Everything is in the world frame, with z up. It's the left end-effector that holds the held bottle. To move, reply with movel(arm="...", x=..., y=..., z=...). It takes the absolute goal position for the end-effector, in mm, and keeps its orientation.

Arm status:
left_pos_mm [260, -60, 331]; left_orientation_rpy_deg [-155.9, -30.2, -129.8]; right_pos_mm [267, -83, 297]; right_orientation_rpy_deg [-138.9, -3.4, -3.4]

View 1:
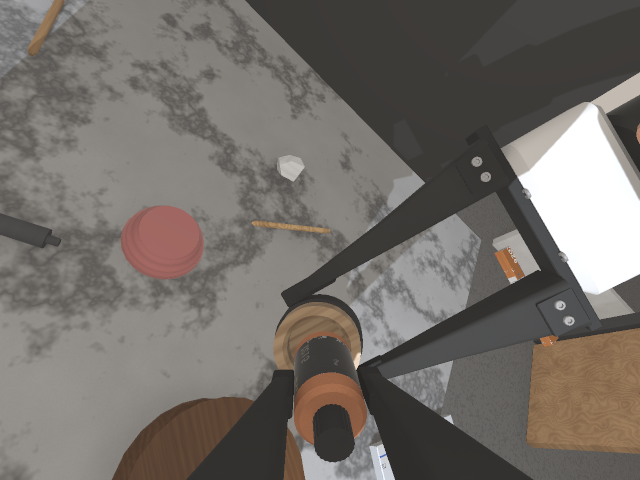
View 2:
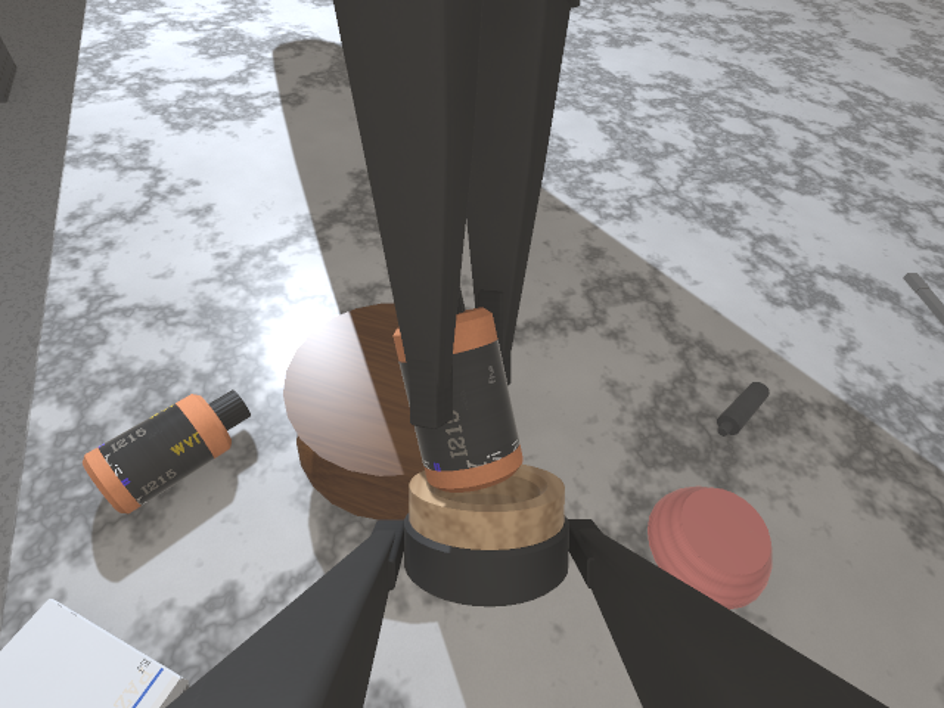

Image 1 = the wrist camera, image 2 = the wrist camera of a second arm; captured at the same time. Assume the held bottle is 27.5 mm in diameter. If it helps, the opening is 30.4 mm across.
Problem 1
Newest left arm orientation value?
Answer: [-155.9, -30.2, -129.8]

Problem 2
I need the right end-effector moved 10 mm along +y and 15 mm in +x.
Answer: movel(arm="right", x=282, y=-73, z=297)
